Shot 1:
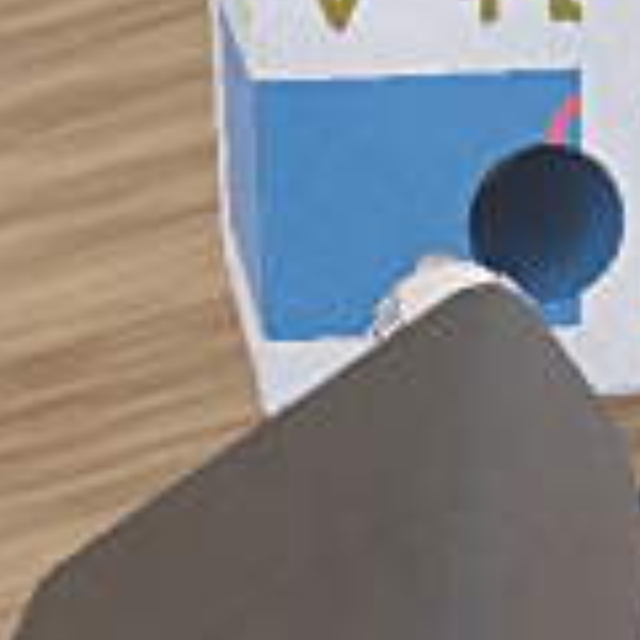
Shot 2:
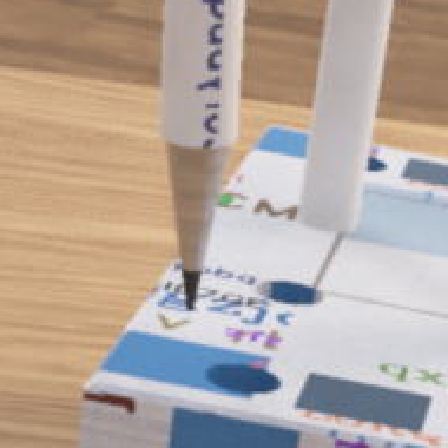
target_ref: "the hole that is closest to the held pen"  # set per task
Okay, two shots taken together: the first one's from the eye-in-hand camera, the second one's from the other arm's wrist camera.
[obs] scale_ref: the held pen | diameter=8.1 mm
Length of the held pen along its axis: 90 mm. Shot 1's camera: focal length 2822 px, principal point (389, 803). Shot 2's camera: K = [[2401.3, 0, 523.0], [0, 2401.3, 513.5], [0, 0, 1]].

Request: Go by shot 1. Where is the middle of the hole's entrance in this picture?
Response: (546, 224)
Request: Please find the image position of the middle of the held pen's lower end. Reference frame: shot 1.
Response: (434, 253)
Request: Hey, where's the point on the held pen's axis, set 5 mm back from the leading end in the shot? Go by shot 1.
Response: (440, 277)
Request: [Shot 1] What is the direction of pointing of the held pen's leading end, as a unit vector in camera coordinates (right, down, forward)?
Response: [-0.04, -0.41, 0.91]
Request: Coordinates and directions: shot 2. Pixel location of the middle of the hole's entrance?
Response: (243, 378)
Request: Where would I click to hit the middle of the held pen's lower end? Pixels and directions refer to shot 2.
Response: (189, 309)
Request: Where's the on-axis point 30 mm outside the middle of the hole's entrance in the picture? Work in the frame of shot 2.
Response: (280, 115)
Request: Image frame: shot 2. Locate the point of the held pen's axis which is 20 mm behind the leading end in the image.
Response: (198, 131)
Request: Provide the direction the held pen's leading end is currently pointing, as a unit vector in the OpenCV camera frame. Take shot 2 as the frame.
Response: [-0.10, 0.91, 0.41]
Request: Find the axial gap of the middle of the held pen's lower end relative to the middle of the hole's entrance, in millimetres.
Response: 6.7
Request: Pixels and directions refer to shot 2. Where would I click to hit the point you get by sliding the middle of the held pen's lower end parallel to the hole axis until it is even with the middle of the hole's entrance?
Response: (182, 366)
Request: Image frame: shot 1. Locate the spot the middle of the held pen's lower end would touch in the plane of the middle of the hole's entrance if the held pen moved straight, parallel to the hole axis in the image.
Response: (419, 226)
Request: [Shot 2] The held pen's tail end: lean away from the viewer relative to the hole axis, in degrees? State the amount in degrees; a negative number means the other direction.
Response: 0
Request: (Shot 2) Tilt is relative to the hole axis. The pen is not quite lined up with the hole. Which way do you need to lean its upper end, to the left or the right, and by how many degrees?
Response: To the right, 4°
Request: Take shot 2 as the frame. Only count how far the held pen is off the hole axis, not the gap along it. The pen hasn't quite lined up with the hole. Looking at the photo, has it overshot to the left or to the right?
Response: It has overshot to the left.
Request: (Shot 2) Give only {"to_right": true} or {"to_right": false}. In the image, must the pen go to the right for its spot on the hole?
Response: {"to_right": true}
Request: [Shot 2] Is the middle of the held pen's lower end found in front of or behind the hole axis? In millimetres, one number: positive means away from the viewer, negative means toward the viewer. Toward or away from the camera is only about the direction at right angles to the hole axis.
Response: 1.2
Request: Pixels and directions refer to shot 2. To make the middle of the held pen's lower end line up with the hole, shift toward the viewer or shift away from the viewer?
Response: Toward
